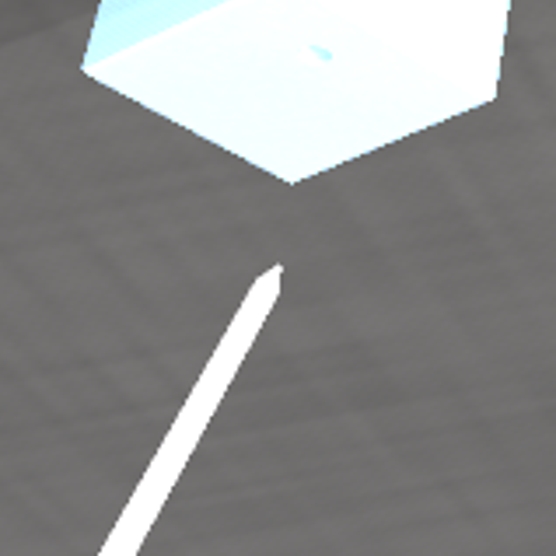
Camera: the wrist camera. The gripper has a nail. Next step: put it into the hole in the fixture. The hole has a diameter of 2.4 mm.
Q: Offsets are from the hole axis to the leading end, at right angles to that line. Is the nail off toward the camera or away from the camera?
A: away from the camera
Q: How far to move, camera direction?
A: 2.3 mm toward the camera.
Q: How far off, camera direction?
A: 2.3 mm too far from the camera.
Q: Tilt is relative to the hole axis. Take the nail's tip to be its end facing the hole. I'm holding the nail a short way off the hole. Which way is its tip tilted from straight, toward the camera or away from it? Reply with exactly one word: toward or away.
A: away
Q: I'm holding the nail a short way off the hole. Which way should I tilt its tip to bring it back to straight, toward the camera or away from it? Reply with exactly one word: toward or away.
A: toward
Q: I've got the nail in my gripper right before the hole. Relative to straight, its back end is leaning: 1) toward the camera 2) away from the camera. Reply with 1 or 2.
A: 1
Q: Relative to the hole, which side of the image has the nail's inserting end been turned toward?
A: Right
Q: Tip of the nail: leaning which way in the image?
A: Right
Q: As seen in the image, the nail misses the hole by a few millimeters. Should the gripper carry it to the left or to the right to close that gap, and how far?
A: To the left, 0.7 mm
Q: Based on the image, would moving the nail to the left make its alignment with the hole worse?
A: No
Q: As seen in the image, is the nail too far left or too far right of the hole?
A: Too far right
